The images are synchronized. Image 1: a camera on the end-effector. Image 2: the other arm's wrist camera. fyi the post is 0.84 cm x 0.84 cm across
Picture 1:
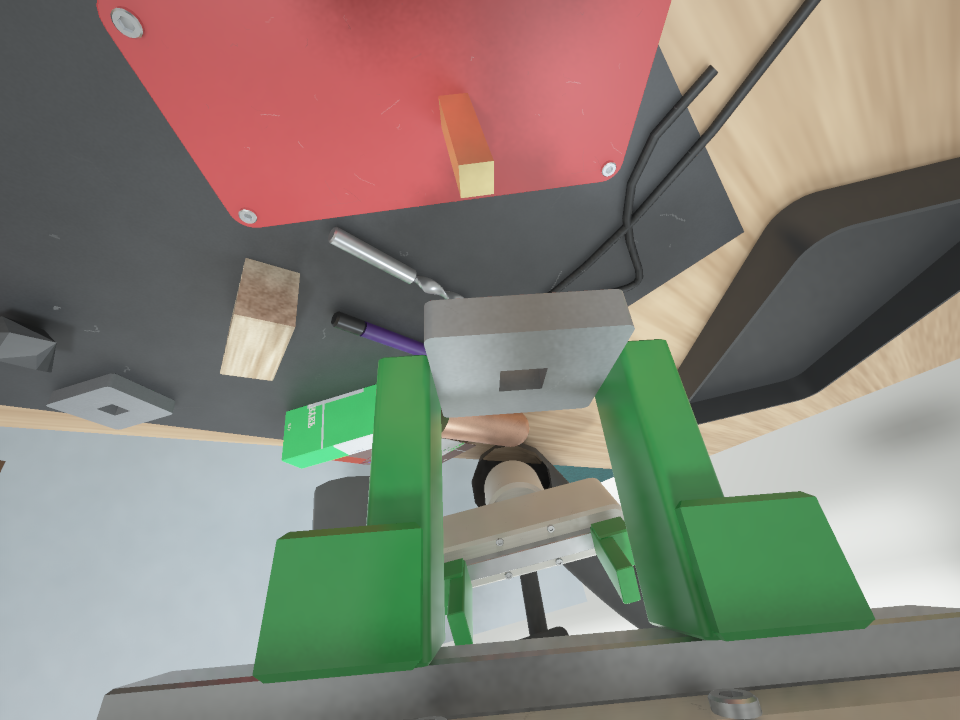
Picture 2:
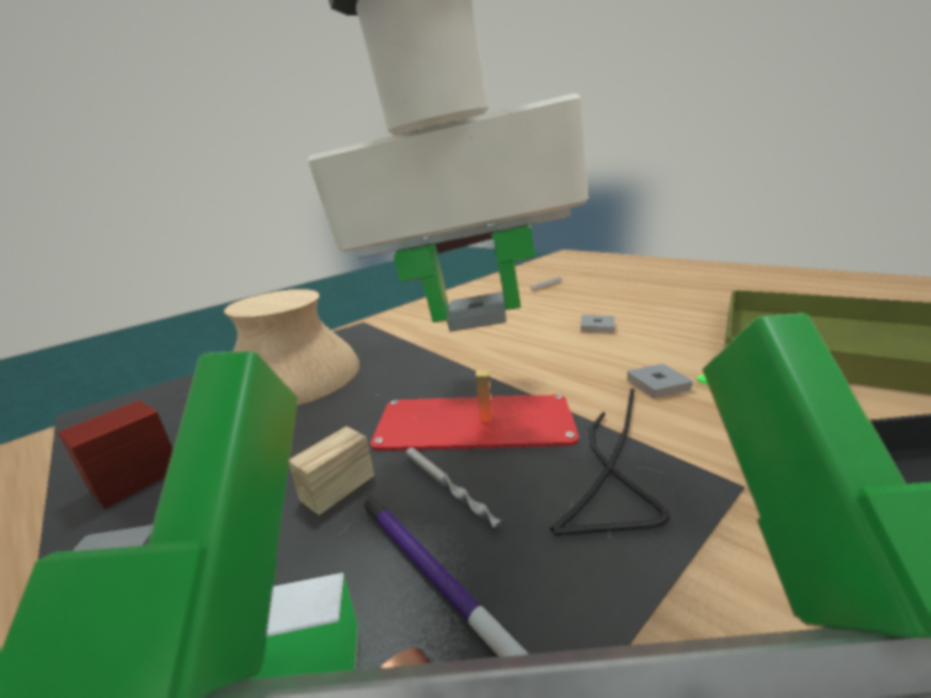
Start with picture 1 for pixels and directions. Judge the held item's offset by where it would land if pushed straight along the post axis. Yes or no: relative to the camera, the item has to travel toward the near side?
Yes

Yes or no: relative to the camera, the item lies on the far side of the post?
Yes

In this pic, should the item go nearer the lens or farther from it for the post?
Nearer

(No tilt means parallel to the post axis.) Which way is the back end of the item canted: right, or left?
It's canted left.
